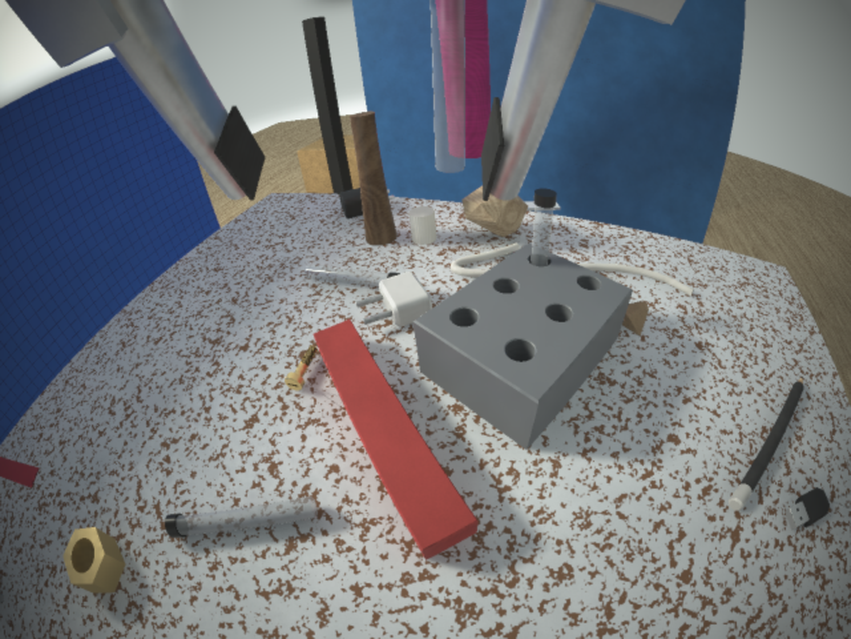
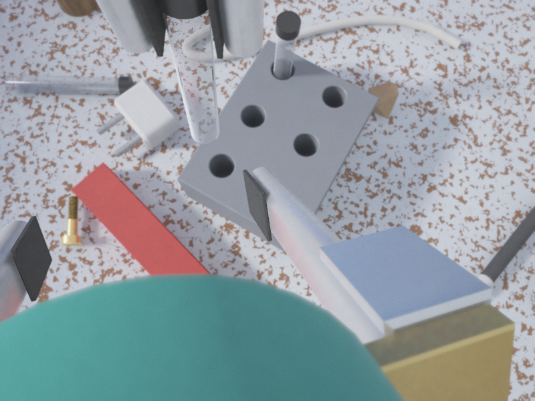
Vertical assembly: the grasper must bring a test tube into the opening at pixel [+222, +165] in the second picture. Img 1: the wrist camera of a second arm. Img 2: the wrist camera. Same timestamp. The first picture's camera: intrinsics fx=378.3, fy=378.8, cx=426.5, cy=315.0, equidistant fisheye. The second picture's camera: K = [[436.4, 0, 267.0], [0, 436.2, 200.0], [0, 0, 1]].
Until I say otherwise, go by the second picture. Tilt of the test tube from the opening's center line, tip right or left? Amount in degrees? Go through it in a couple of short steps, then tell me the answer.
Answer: Tip at (205, 132)
50 mm back along its center line: (193, 54)
If it were straight, that would be at (183, 55)
The difference has a component of 9.4 px right
At about 3.98 px/mm, that's 9.4 / 3.98 = 2.4 mm
Its top leans asin(2.4 / 50) = 3° that way, so its tip points left
Answer: 3° left
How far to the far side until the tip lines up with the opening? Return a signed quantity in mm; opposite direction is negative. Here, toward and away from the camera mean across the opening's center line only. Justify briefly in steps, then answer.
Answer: The second picture: tip at (205, 132), opening at (222, 165)
The first picture: tip at (450, 168), opening at (464, 316)
Let g be the gap along the axis, d the offset away from the second picture's camera, and s the offset to the right in the second picture
s ≈ -3.5 mm
In the second picture it looks 13.2 mm out along the axis: 0.32 g + 0.95 d + 0.02 s = 13.2
In the first picture it looks 51.4 mm out along the axis: 0.75 g + 0.66 d + 0.02 s = 51.4
Solving: g = 80.1 mm, d = -13.0 mm
Answer: 13.0
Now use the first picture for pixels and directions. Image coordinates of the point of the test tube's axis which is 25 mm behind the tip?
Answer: (449, 98)
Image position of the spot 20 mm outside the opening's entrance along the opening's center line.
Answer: (463, 284)
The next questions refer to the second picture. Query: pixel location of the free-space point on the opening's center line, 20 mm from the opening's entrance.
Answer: (219, 153)
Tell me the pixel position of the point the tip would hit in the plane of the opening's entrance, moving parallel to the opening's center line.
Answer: (221, 189)
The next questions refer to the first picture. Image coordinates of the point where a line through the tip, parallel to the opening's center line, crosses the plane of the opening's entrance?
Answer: (458, 335)
